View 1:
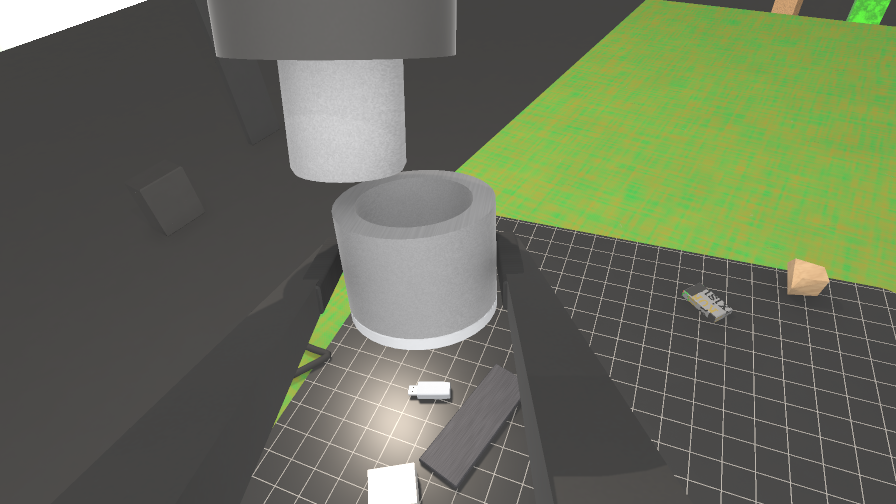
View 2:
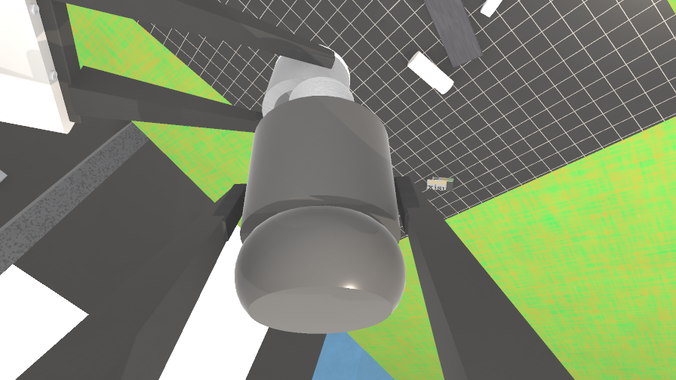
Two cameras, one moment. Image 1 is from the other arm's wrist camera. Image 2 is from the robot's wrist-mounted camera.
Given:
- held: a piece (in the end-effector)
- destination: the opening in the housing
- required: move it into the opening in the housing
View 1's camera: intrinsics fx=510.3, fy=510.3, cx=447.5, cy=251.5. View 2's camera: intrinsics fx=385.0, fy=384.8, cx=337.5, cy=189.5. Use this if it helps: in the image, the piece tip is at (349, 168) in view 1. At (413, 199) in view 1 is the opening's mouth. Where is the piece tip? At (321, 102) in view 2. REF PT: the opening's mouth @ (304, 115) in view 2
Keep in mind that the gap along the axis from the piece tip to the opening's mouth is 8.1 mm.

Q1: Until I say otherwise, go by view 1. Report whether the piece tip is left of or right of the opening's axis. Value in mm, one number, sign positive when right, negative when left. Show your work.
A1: Tip at (349, 168), opening at (413, 199)
Gap along the axis ≈ 8.1 mm
Pushed straight in, it lands at (354, 195)
Its miss has a component of 58.6 px left
Scale that way ≈ 3.63 px/mm
Offset = 58.6 / 3.63 = 16.1 mm
=> -16.1
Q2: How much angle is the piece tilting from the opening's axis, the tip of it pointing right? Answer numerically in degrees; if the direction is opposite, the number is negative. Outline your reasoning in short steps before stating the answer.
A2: Tip at (349, 168)
30 mm back along its center line: (340, 50)
If it were straight, that would be at (330, 52)
The difference has a component of 9.5 px right
At about 4.08 px/mm, that's 9.5 / 4.08 = 2.3 mm
Its tail end leans asin(2.3 / 30) = 4° that way, so its tip points left
=> -4
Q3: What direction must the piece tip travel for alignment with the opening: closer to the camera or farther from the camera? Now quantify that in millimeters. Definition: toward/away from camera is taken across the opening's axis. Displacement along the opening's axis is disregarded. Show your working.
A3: View 1: tip at (349, 168), opening at (413, 199)
View 2: tip at (321, 102), opening at (304, 115)
Let g be the gap along the axis, d the offset away from view 1's camera, and s the offset to the right in view 1
s ≈ -16.2 mm
In view 1 it looks 10.3 mm out along the axis: 0.91 g + 0.41 d + 0.03 s = 10.3
In view 2 it looks 6.7 mm across the axis (right is positive): 1.0 d + 0.09 s = 6.7
Solving: g = 8.2 mm, d = 8.2 mm
=> Closer, 8.2 mm
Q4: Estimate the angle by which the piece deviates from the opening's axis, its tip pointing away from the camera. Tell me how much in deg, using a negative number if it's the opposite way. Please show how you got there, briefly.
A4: Tip at (349, 168)
30 mm back along its center line: (340, 50)
If it were straight, that would be at (330, 52)
The difference has a component of 2.0 px farther from the camera
At about 0.62 px/mm, that's 2.0 / 0.62 = 3.2 mm
Its tail end leans asin(3.2 / 30) = 6° that way, so its tip points closer to the camera
=> -6
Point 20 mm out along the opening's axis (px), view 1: (406, 127)
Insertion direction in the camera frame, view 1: [0.06, 0.86, 0.50]
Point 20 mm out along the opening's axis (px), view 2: (299, 141)
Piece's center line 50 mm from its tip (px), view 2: (321, 186)
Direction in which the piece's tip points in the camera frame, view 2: [-0.02, -0.81, 0.58]
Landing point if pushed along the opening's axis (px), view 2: (323, 92)
